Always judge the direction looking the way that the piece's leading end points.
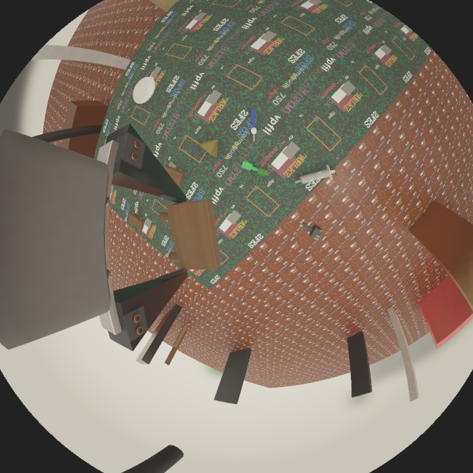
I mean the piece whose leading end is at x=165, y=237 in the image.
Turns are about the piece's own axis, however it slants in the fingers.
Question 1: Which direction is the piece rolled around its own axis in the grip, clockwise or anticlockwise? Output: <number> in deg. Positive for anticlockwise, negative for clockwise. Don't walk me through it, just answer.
19
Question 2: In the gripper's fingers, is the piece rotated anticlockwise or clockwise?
Anticlockwise
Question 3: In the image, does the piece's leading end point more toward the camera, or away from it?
Away
